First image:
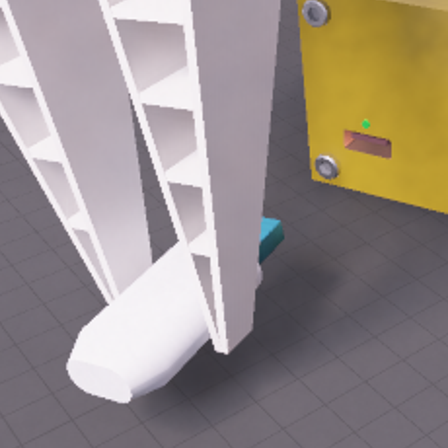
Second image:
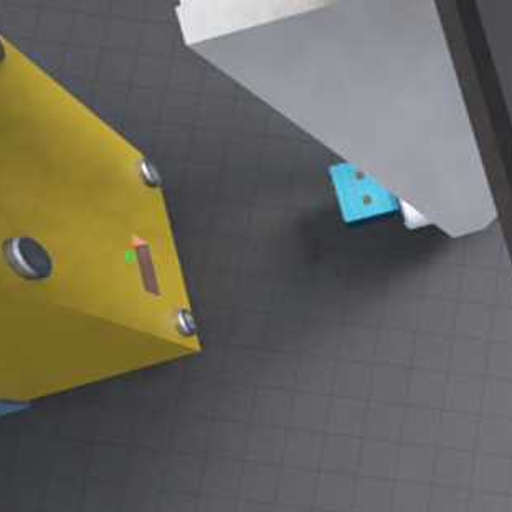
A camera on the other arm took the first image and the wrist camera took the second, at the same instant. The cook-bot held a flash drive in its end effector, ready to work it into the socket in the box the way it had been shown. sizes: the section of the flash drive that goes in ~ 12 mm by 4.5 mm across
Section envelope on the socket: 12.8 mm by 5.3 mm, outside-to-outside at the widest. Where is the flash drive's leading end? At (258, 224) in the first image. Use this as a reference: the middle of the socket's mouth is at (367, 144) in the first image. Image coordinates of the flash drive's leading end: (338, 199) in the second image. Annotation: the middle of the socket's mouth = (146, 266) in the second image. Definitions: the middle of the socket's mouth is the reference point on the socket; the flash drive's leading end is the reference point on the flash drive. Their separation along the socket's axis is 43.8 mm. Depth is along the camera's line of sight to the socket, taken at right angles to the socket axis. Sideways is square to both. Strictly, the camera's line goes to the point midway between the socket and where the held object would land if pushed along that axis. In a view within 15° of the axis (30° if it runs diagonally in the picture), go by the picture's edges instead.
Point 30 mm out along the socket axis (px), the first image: (296, 208)
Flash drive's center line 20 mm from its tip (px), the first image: (195, 286)
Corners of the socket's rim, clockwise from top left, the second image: (131, 233), (148, 243), (161, 297), (144, 290)
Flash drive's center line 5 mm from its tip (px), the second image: (361, 193)
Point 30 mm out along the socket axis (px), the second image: (283, 228)
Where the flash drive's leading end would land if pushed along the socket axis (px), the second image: (131, 256)
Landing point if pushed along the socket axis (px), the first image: (368, 127)
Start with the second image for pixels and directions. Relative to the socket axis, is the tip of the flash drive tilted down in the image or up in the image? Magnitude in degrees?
1° up
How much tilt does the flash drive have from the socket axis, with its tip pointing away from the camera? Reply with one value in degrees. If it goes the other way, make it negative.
-3
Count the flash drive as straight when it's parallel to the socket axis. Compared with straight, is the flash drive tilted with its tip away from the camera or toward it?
It's tilted with its tip toward the camera.
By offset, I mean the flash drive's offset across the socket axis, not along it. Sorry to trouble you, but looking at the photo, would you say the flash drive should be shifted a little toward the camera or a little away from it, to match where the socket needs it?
away
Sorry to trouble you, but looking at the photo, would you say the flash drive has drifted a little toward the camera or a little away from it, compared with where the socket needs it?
toward
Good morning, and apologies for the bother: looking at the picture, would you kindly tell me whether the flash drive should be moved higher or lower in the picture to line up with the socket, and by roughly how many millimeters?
Lower, by 3 mm
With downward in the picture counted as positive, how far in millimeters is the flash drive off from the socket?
-3 mm
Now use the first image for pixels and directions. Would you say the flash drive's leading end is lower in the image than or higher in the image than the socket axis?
Higher
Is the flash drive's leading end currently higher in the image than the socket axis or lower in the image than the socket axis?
Higher
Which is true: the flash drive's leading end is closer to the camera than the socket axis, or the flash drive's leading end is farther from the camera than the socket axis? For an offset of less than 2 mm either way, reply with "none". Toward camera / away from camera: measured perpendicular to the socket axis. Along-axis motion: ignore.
Closer
